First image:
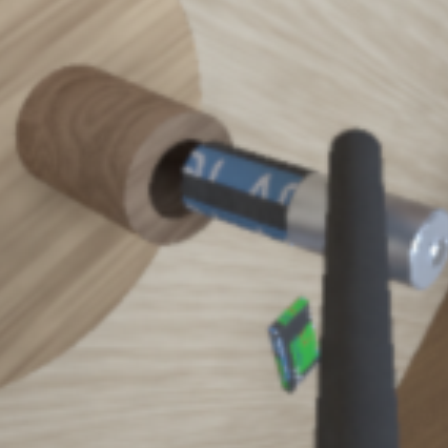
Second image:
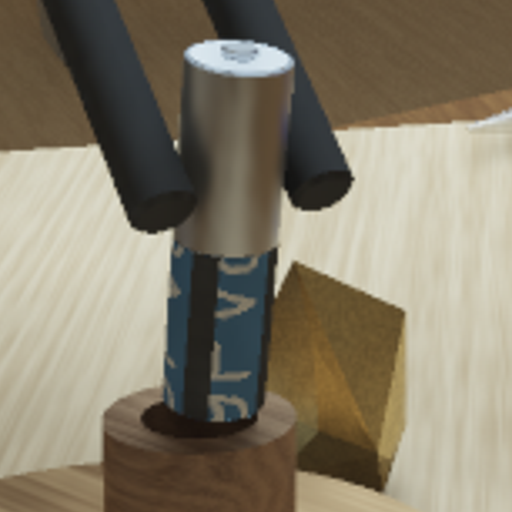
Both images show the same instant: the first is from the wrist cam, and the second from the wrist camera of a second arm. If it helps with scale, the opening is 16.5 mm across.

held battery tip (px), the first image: (205, 176)
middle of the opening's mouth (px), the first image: (182, 179)
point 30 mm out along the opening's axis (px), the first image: (293, 233)
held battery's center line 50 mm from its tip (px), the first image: (433, 250)
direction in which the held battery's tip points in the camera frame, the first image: [-0.84, -0.24, 0.49]
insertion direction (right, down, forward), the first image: [-0.75, -0.31, 0.58]
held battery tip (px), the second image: (213, 398)
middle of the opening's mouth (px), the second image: (199, 416)
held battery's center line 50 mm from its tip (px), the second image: (239, 56)
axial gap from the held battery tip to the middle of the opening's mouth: 3 mm
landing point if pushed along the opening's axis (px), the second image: (213, 422)
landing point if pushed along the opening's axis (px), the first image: (193, 170)
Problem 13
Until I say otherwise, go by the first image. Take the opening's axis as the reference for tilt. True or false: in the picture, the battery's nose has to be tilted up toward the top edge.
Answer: True
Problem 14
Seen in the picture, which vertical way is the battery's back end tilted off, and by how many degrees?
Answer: Up, 5.9°
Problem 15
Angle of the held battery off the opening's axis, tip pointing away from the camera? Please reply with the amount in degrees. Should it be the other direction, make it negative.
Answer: -5.5
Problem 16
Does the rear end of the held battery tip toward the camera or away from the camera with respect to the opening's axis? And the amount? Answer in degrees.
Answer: away, 5.5°
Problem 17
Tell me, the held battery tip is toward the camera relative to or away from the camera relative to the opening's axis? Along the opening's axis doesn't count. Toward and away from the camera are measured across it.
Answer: away
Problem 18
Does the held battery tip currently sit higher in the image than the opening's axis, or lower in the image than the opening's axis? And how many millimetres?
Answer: higher, 2 mm
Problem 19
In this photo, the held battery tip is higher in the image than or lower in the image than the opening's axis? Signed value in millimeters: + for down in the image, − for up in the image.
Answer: -2
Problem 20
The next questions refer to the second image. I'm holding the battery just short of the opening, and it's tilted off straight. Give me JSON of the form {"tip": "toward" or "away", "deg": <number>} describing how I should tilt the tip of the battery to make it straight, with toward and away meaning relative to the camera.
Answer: {"tip": "toward", "deg": 6.9}
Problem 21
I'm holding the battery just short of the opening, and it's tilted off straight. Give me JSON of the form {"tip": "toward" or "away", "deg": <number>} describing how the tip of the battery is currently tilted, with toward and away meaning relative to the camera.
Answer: {"tip": "away", "deg": 6.9}
